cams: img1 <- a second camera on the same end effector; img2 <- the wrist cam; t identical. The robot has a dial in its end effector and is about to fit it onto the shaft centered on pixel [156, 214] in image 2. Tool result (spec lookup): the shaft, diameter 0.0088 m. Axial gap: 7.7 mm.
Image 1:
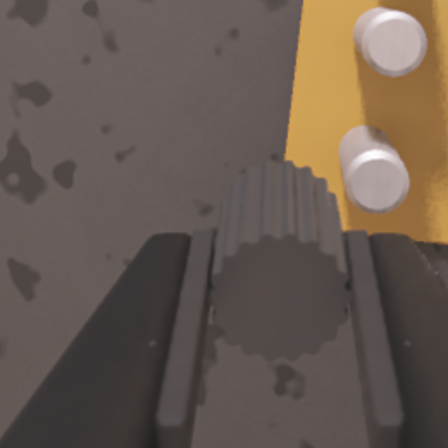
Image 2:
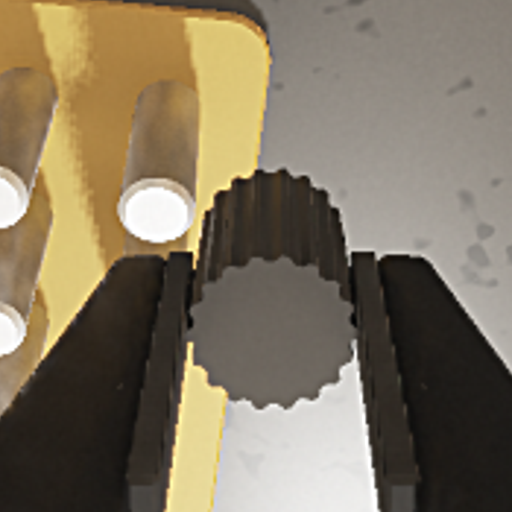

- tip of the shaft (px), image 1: (377, 183)
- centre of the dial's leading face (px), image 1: (280, 215)
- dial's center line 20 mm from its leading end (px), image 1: (280, 295)
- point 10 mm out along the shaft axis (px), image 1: (383, 200)
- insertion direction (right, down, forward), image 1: [0.03, -0.07, 1.00]
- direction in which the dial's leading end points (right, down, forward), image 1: [0.00, -0.26, 0.97]
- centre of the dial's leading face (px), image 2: (272, 234)
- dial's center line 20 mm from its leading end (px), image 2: (272, 329)
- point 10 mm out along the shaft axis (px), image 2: (150, 269)
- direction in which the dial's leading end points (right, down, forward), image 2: [0.00, -0.26, 0.97]
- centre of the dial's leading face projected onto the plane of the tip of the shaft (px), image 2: (270, 193)
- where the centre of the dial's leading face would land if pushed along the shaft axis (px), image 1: (281, 201)

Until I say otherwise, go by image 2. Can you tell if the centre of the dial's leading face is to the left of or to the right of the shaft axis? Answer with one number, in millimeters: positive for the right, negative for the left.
12.9

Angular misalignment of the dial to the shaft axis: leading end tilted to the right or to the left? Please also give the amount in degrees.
right, 2.1°

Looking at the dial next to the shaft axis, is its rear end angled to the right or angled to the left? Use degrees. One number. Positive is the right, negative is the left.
-2.1

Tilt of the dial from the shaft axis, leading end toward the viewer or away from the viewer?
away

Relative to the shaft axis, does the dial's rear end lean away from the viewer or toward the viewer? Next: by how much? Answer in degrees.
toward, 11.0°

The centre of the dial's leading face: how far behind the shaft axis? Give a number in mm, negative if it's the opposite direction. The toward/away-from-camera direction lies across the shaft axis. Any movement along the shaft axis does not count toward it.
-3.2

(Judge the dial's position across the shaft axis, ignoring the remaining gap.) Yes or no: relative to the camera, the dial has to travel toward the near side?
No
